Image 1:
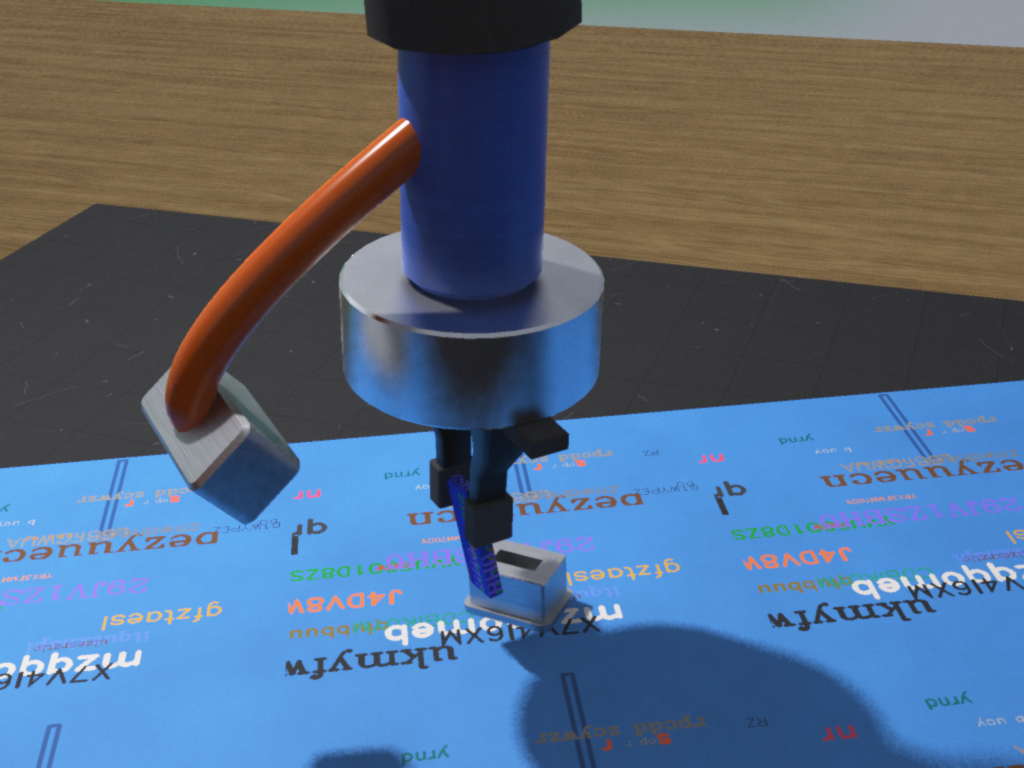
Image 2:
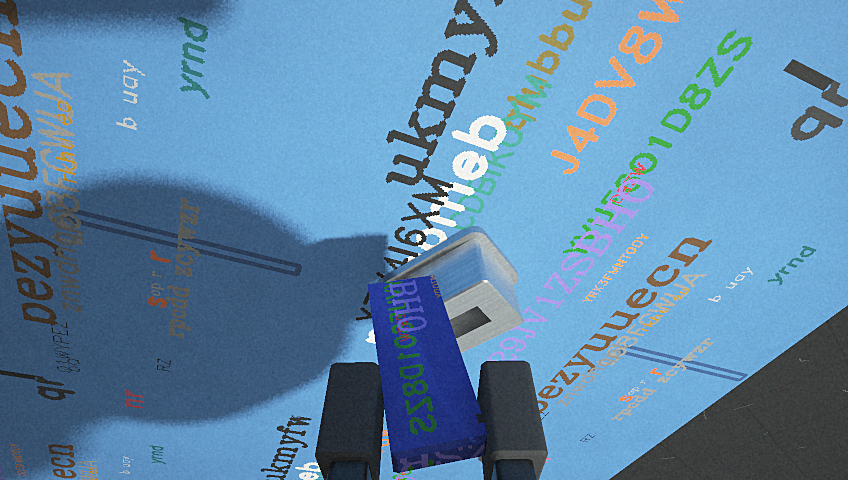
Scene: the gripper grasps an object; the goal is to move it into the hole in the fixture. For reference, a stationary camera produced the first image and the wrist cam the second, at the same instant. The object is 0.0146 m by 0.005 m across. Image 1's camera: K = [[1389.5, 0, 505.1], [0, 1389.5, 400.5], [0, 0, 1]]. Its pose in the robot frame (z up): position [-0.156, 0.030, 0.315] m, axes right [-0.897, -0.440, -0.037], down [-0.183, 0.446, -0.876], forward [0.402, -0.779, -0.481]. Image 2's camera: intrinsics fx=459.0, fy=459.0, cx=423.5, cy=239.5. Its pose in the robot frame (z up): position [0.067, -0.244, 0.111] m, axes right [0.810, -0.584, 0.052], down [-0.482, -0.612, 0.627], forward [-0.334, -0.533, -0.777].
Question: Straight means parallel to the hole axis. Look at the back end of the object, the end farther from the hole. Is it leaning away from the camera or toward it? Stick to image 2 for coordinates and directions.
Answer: Toward it
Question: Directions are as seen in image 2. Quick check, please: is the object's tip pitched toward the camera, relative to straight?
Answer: No
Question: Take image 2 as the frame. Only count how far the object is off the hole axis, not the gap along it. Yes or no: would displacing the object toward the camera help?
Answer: No
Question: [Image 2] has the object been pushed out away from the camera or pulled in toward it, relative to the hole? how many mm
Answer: pulled in toward the camera, 19.5 mm
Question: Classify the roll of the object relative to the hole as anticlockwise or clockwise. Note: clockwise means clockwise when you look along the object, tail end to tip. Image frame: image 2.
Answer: Clockwise
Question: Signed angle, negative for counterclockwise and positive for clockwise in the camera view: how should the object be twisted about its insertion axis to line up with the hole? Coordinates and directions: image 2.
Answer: -35°
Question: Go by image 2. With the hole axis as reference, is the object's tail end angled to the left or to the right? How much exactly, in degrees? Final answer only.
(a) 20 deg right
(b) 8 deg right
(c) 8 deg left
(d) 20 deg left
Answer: b
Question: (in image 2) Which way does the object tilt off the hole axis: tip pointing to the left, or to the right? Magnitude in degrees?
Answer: Left, 8 deg
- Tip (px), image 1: x=486, y=588
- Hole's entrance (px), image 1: x=517, y=560
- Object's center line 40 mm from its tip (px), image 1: x=463, y=484
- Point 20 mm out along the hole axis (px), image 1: x=515, y=511
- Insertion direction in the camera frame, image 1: [0.04, 0.88, 0.48]
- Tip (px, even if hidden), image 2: x=401, y=286
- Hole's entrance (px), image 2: x=456, y=327
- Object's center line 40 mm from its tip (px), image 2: x=440, y=452
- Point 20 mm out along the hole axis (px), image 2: x=466, y=398
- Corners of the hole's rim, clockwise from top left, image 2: x=421, y=334, x=477, y=305, x=491, y=321, x=437, y=347
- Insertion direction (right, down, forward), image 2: [-0.05, -0.63, 0.78]
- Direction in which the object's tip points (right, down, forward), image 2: [-0.19, -0.54, 0.82]
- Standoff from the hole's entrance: 3.4 mm
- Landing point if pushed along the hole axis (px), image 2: x=401, y=276
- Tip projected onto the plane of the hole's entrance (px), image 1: x=487, y=596
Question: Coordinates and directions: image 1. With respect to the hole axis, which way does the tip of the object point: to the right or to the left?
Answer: Right
